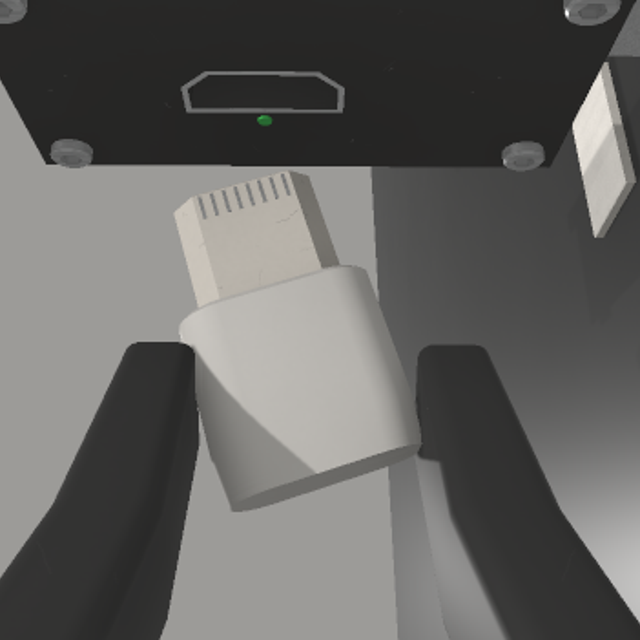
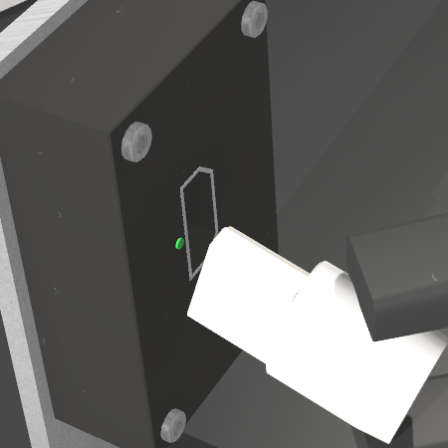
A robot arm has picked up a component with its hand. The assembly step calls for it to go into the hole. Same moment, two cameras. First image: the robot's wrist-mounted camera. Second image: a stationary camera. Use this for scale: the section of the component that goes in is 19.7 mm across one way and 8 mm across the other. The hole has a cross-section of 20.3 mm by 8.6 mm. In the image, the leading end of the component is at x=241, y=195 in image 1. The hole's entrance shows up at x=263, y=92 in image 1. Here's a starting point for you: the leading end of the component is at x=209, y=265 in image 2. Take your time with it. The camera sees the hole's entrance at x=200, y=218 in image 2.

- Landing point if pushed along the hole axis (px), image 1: x=244, y=136
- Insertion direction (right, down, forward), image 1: [0.01, -0.88, 0.48]
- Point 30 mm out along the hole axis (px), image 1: x=255, y=306
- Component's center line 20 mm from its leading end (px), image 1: x=281, y=325
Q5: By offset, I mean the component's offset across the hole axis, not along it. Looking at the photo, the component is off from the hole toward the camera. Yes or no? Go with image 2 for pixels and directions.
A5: Yes
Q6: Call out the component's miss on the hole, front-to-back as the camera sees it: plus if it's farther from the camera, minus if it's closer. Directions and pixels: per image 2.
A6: -10.5 mm
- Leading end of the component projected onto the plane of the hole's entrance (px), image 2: x=161, y=247
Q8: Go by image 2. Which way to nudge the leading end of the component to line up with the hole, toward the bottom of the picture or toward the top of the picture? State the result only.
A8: Up
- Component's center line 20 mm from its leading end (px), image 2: x=312, y=328
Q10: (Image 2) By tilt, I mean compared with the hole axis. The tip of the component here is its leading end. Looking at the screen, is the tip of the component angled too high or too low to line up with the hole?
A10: Too high
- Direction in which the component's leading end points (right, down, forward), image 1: [-0.29, -0.83, 0.48]
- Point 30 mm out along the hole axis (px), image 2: x=353, y=273
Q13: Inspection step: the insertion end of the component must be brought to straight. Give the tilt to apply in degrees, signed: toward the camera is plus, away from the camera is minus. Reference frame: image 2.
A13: -14°
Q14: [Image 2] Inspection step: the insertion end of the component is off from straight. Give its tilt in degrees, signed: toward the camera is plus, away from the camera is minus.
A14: 14°
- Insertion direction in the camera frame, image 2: [-0.86, -0.30, 0.42]
